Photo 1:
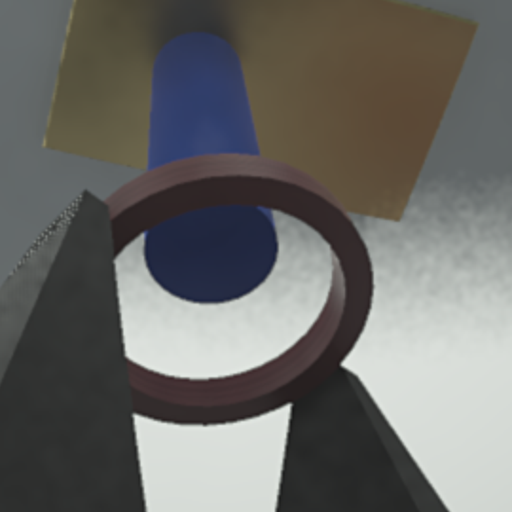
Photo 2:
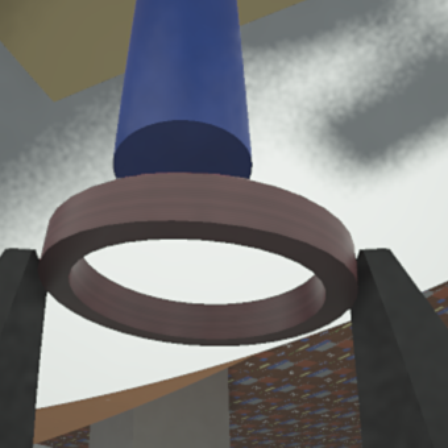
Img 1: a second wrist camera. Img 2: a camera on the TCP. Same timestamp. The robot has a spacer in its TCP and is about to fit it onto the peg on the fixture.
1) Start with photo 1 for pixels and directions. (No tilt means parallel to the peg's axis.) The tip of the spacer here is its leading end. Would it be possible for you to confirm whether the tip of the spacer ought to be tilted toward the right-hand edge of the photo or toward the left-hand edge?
It ought to be tilted toward the right-hand edge.

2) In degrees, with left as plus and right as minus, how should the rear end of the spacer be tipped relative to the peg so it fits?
+6°

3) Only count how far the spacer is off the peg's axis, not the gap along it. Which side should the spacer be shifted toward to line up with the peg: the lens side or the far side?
the far side

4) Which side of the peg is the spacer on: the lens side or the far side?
the lens side

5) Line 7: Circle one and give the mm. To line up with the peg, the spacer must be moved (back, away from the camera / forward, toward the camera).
Back, away from the camera, 2.9 mm
